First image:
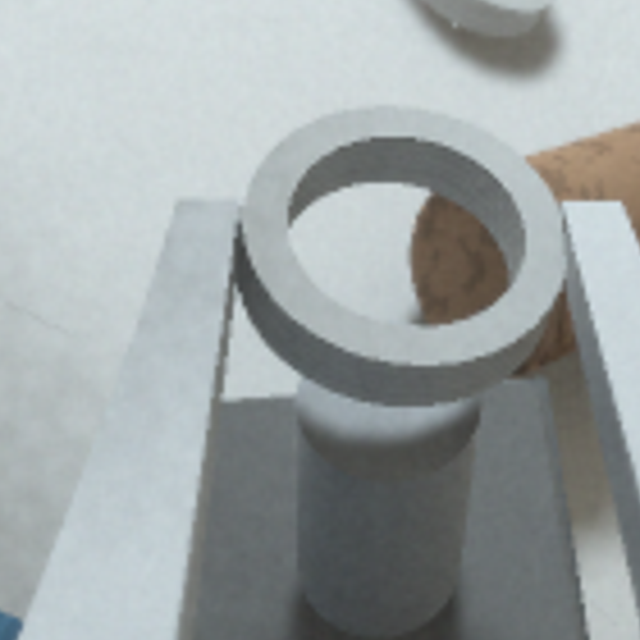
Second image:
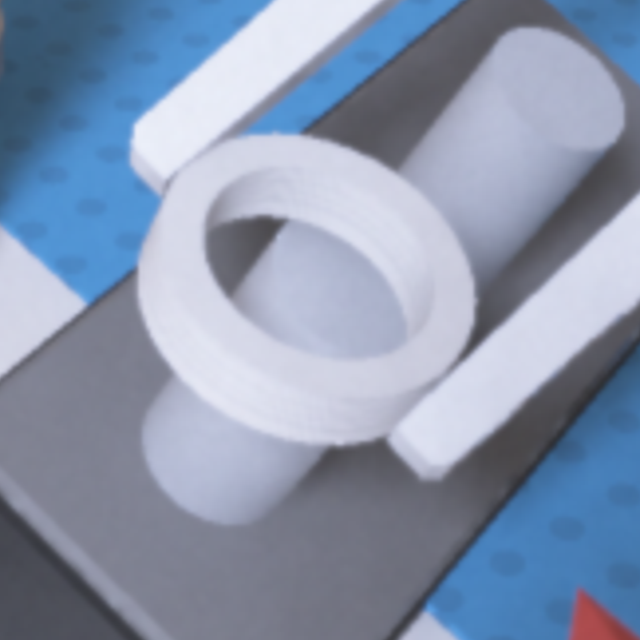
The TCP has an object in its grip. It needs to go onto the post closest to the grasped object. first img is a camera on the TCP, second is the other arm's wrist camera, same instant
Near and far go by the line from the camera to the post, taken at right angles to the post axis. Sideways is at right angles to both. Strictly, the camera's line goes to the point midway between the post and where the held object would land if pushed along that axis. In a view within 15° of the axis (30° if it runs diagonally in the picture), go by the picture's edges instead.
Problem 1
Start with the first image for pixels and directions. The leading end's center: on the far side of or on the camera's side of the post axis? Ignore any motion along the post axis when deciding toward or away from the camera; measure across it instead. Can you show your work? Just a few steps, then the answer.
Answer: The first image: leading end at (396, 273), post at (389, 399)
The second image: leading end at (294, 308), post at (352, 281)
Let g be the gap along the axis, d the offset away from the first image's camera, and s the offset to the right in the first image
s ≈ 0.0 mm
In the first image it looks 11.4 mm out along the axis: 0.52 g + 0.85 d = 11.4
In the second image it looks -5.0 mm out along the axis: 0.71 g - 0.69 d + 0.16 s = -5.0
Solving: g = 3.8 mm, d = 11.1 mm
Answer: far side
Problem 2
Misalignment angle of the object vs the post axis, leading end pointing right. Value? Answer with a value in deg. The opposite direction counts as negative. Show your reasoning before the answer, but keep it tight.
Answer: Leading end at (396, 273)
10 mm back along its center line: (414, 204)
If it were straight, that would be at (400, 206)
The difference has a component of 14.2 px right
At about 11.44 px/mm, that's 14.2 / 11.44 = 1.2 mm
Its back end leans asin(1.2 / 10) = 7° that way, so its leading end points left
Answer: -7
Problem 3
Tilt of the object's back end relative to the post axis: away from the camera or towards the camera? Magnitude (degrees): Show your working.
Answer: Leading end at (396, 273)
10 mm back along its center line: (414, 204)
If it were straight, that would be at (400, 206)
The difference has a component of 2.9 px away from the camera
At about 9.03 px/mm, that's 2.9 / 9.03 = 0.3 mm
Its back end leans asin(0.3 / 10) = 2° that way, so its leading end points towards the camera
Answer: away, 2 deg
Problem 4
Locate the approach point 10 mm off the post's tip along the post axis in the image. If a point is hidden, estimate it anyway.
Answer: (392, 336)
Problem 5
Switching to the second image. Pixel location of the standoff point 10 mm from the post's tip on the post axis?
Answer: (401, 220)
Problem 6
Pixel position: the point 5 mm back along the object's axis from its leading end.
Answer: (313, 272)
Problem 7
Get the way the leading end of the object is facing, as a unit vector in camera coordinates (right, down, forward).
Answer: [-0.37, 0.72, 0.59]
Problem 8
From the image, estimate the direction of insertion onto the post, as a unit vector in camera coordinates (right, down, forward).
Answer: [-0.48, 0.65, 0.60]
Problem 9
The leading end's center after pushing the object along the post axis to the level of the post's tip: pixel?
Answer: (277, 331)
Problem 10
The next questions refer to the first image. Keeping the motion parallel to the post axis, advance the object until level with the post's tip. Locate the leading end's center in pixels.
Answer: (394, 296)
